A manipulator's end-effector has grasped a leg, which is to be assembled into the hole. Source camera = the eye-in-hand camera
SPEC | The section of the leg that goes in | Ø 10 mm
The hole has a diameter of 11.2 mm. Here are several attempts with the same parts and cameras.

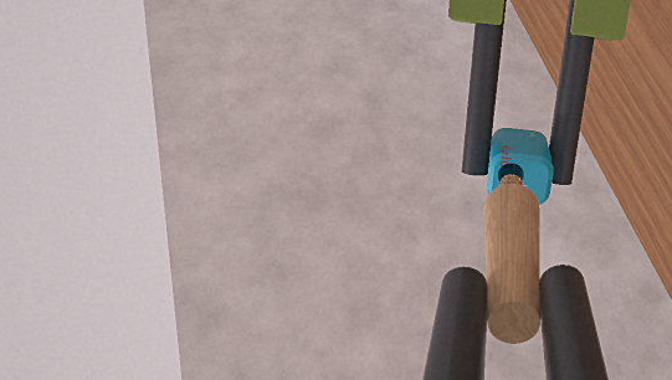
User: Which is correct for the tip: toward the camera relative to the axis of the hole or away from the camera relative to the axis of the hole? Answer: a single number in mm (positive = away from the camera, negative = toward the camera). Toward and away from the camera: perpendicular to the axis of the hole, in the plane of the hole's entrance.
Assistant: 0.0

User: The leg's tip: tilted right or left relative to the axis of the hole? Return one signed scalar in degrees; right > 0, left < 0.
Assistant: 0

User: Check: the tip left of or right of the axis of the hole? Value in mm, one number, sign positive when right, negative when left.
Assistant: 0.0

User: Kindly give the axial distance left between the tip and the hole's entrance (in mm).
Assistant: 10.3 mm

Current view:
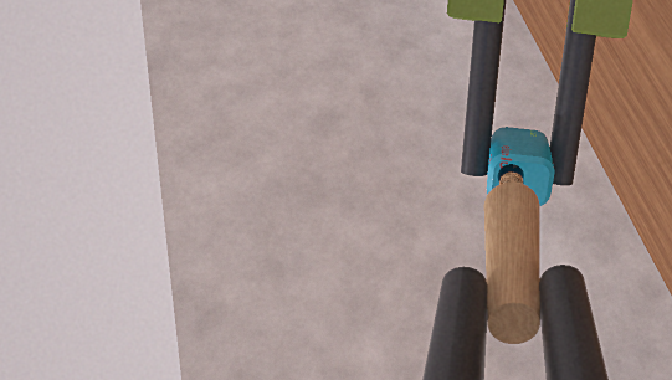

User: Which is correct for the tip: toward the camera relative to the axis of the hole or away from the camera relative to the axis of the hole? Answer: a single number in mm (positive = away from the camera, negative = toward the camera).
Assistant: -0.1

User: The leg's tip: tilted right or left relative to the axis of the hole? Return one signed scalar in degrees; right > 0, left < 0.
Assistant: 0

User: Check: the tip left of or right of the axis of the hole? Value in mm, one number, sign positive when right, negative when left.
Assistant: 0.1

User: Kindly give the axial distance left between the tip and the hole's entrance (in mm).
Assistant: 6.5 mm

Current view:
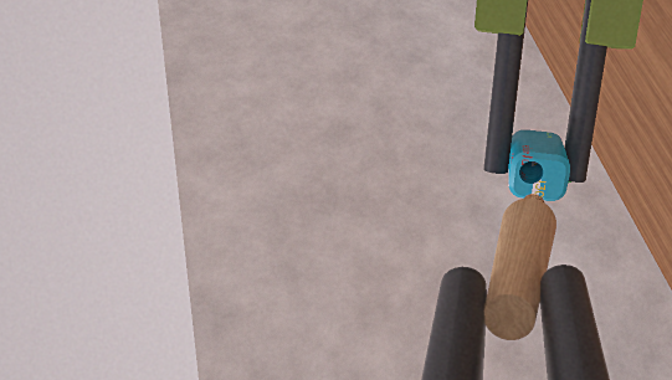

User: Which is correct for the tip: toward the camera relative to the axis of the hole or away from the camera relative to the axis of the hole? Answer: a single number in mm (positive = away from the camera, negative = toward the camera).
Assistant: 2.6

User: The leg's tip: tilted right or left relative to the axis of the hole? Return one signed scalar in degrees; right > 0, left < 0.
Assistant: 6

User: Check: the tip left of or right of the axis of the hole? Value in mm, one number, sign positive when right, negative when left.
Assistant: -0.8

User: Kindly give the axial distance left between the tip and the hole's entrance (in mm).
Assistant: 29.4 mm

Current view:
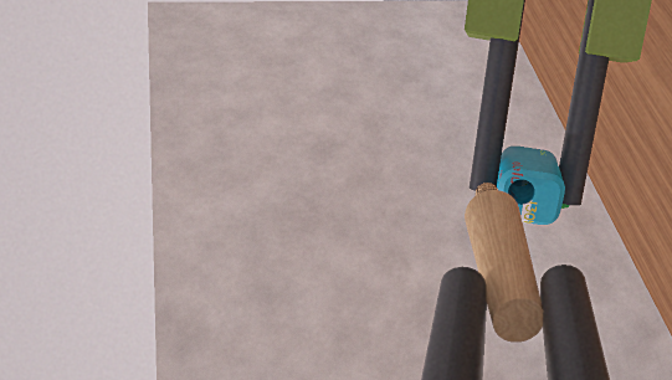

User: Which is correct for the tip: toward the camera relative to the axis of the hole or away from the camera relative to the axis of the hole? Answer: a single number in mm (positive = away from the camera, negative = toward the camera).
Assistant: -0.4

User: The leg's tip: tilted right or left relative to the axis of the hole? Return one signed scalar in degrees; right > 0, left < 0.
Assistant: -7

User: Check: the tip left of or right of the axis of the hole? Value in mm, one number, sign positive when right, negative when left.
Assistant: -14.2

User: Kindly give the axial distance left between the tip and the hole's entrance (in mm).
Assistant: 3.0 mm
